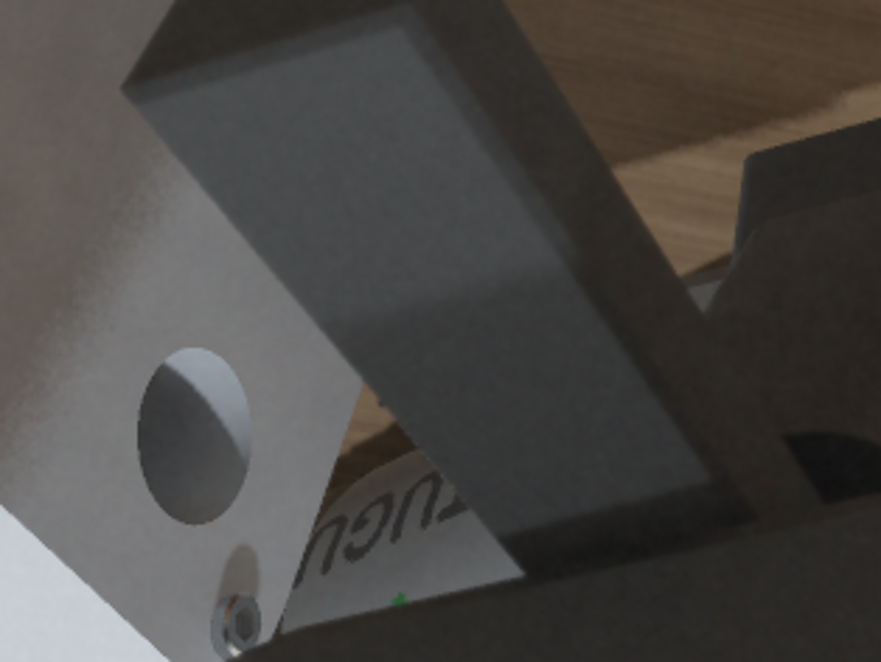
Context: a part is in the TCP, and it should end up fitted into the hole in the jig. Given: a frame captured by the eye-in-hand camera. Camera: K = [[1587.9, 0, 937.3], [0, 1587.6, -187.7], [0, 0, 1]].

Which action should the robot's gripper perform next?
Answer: It's lined up and straight, so guide it straight in.
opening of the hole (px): x=197, y=434
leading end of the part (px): x=379, y=402
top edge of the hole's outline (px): x=187, y=348
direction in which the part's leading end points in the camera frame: [-0.94, 0.29, 0.16]
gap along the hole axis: 17.1 mm
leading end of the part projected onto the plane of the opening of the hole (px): x=199, y=447
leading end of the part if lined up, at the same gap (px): x=376, y=389
